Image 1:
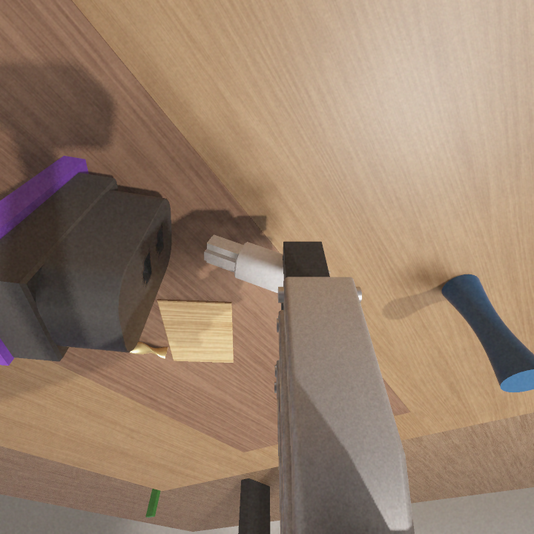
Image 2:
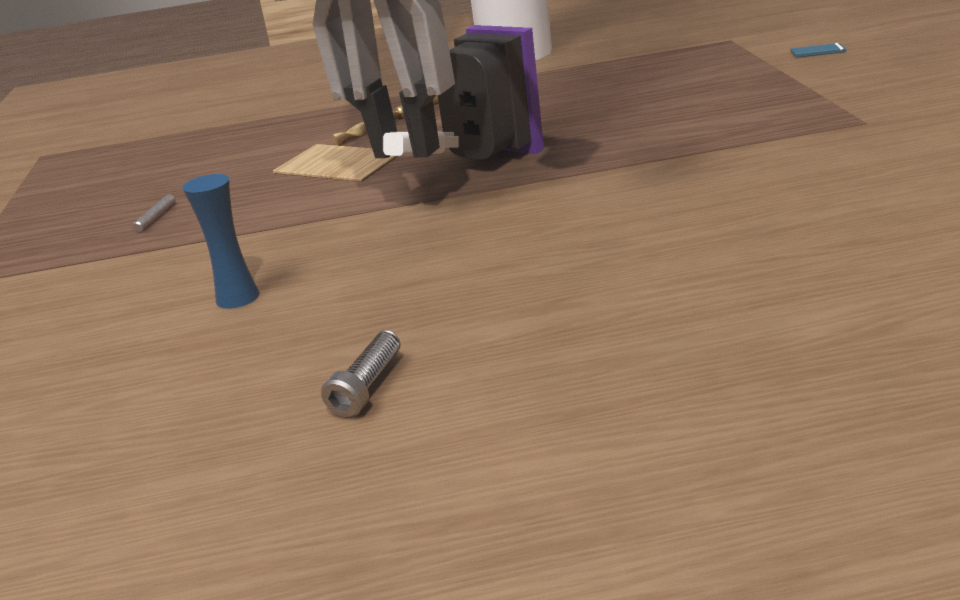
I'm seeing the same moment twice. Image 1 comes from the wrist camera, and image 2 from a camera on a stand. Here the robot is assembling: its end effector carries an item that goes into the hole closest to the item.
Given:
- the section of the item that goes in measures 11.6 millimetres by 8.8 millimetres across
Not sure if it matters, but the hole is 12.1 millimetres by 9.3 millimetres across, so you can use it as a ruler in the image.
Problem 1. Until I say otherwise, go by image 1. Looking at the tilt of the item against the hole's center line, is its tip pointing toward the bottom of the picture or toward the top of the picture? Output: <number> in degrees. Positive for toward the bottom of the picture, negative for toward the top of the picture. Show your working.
Tip at (209, 248)
30 mm back along its center line: (272, 270)
If it were straight, that would be at (275, 257)
The difference has a component of 13.0 px toward the bottom of the picture
At about 2.23 px/mm, that's 13.0 / 2.23 = 5.8 mm
Its back end leans asin(5.8 / 30) = 11° that way, so its tip points toward the top of the picture
So: -11
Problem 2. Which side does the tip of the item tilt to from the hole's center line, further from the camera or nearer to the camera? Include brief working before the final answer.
If it were straight, the item would be seen about 85° from end-on
It's seen about 71° from end-on
Its back end leans 85 - 71 = 14° nearer to the camera, so its tip points further from the camera
So: further
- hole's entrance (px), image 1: (160, 241)
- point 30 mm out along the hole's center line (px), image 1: (228, 250)
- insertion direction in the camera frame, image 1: [-0.98, -0.13, -0.12]
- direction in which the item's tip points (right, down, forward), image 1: [-0.93, -0.33, 0.13]
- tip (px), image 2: (450, 141)
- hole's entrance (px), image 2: (471, 129)
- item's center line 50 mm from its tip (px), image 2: (397, 144)
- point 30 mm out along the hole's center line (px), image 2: (442, 146)
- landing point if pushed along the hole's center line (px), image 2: (471, 128)
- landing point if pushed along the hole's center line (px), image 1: (160, 241)
